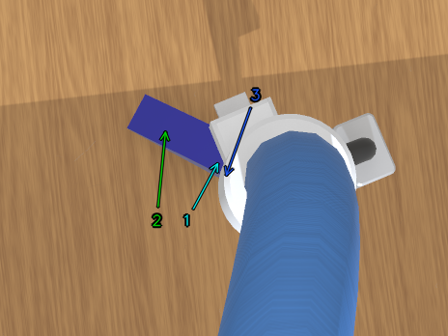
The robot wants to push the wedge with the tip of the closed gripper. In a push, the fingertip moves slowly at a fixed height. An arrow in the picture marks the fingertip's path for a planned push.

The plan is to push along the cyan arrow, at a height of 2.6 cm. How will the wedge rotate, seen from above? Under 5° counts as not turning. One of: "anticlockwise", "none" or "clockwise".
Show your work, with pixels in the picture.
The push goes from (193, 208) to (217, 163).
In the picture, it goes mostly up.
The center of mass is at (195, 141).
The push's line passes right of the center of mass.
Pushing up, right of the center of mass, turns it counterclockwise.
Answer: anticlockwise
